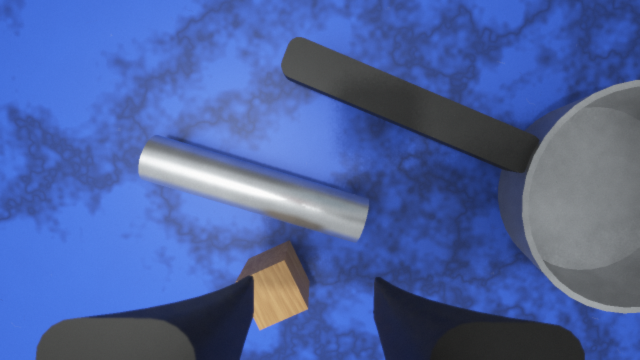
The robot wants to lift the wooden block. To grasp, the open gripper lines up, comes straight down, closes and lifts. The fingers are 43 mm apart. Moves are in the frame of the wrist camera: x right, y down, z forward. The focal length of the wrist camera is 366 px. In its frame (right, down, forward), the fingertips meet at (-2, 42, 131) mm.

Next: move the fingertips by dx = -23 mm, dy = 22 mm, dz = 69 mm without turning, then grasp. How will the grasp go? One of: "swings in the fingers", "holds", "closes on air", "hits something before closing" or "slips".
closes on air

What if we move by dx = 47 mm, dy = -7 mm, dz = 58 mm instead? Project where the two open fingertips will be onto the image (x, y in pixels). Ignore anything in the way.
(364, 246) and (447, 247)

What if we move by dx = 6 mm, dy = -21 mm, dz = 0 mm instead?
(271, 237) and (391, 239)

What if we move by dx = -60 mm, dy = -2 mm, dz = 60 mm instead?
(159, 256) and (242, 257)

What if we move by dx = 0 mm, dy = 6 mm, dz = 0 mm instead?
(253, 311) and (373, 313)

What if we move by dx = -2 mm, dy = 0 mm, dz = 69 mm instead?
(272, 255) and (351, 256)

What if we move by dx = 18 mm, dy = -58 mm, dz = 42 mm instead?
(307, 144) and (398, 146)
